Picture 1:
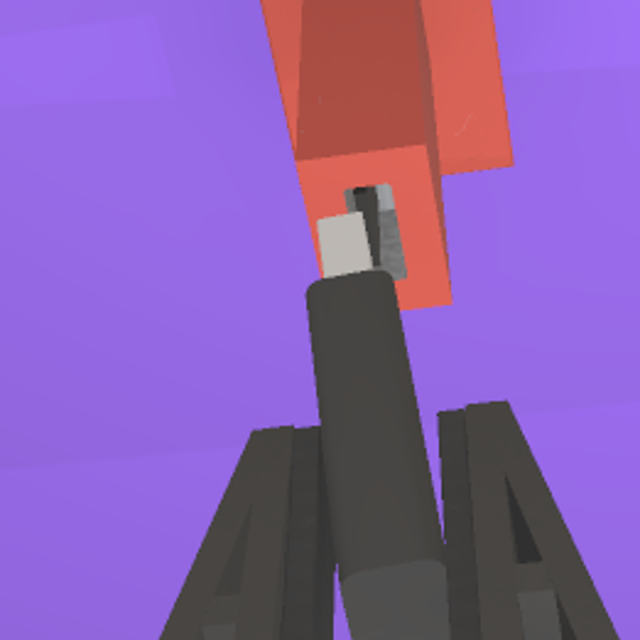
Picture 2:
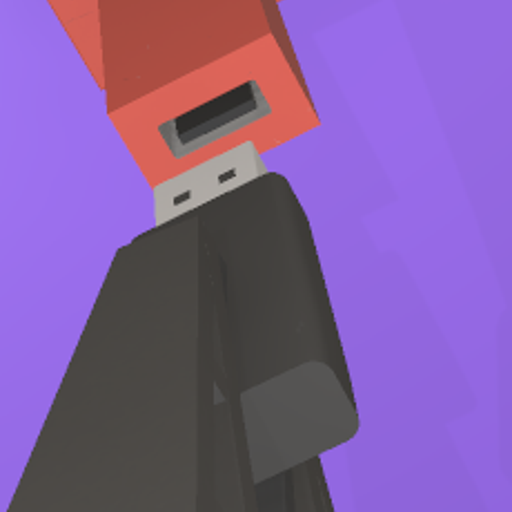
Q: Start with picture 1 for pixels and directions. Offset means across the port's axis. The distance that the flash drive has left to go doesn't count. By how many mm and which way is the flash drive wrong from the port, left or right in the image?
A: 2.8 mm left
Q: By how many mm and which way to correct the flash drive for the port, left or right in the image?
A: 2.8 mm right
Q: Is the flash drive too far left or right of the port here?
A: left
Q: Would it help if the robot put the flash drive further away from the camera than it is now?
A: Yes
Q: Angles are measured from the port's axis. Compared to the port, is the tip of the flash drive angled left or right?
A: Left.
